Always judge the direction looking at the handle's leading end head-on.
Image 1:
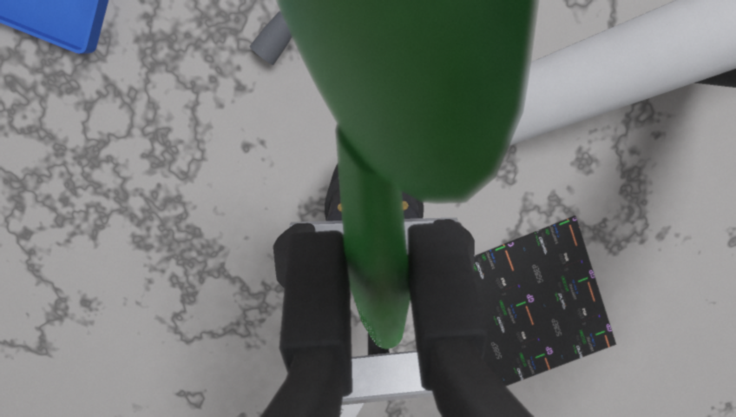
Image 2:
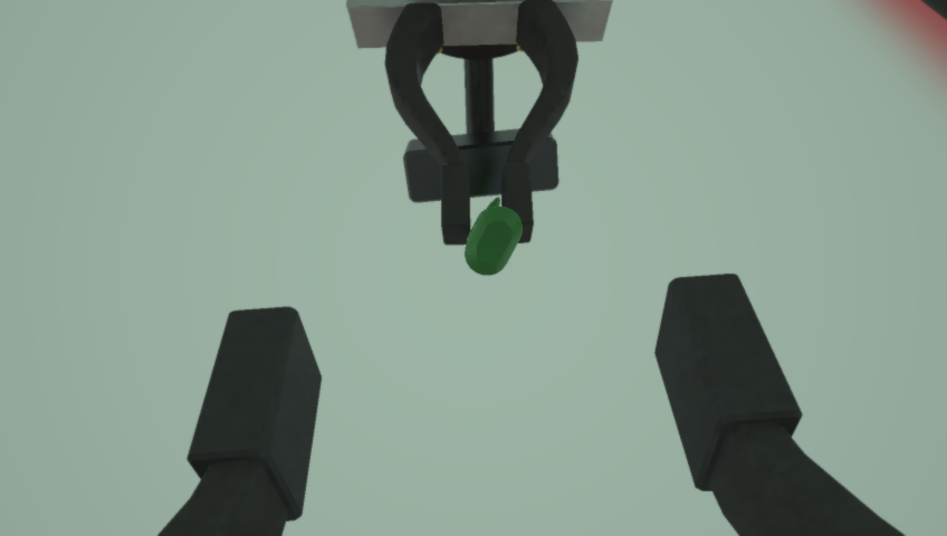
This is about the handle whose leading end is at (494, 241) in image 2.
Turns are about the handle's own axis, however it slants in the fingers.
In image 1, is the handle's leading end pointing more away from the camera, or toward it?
away
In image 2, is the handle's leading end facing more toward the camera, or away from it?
toward
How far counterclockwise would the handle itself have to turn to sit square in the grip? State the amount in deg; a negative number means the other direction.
30
